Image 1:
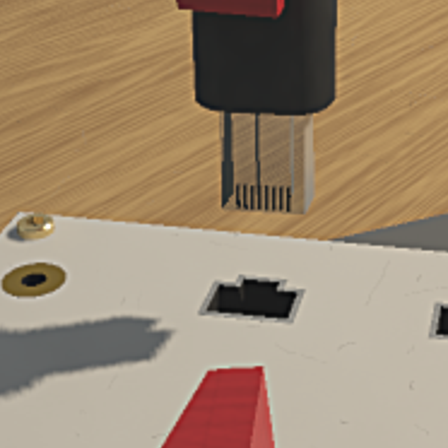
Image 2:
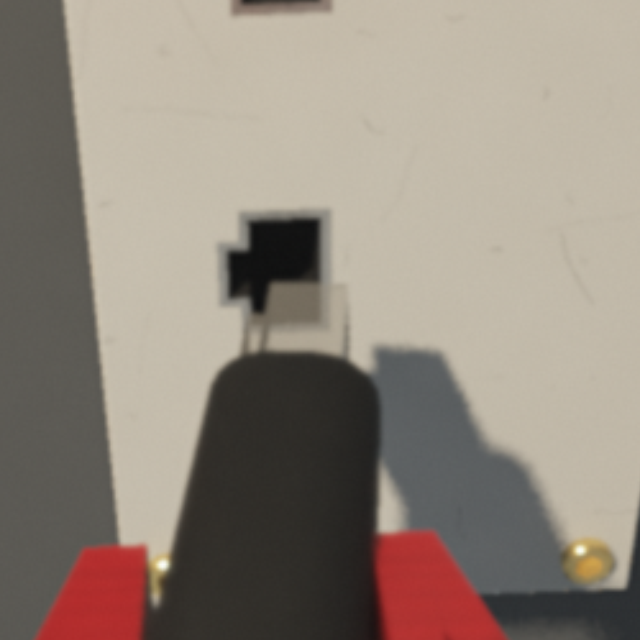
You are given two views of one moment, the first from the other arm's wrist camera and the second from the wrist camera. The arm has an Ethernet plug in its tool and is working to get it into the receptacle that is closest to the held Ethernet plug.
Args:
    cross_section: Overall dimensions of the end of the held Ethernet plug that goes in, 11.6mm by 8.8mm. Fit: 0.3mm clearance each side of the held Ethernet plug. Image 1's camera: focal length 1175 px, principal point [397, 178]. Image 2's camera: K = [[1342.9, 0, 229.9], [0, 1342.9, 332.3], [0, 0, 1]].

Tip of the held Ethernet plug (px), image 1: [268, 204]
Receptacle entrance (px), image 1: [252, 301]
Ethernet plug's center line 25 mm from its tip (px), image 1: [265, 28]
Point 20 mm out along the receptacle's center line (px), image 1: [247, 183]
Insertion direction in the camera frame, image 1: [-0.03, 0.88, 0.47]
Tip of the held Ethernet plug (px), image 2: [311, 337]
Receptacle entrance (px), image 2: [285, 272]
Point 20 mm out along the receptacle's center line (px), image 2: [296, 384]
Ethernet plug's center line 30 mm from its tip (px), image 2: [277, 576]
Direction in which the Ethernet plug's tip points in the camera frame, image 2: [0.13, -0.55, 0.82]
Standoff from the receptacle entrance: 18 mm
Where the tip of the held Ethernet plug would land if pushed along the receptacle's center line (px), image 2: [299, 243]
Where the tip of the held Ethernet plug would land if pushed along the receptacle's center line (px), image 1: [271, 309]

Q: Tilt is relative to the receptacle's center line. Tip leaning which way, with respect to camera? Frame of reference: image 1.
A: Toward the camera.

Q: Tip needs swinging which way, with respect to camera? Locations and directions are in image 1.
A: Away from the camera.

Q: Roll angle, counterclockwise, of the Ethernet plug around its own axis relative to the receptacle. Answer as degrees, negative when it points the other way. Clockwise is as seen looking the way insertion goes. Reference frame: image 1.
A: 1

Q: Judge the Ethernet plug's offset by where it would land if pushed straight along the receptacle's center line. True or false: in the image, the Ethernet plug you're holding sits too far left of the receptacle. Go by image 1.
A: False

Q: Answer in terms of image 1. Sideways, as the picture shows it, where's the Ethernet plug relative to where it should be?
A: Too far right

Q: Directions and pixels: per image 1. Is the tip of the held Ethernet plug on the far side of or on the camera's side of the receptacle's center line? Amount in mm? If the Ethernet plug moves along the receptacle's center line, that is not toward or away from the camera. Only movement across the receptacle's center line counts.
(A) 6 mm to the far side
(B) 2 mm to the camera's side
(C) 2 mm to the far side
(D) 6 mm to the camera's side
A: B

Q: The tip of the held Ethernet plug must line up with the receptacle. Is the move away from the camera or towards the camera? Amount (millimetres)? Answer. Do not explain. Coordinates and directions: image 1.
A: Away, 2 mm
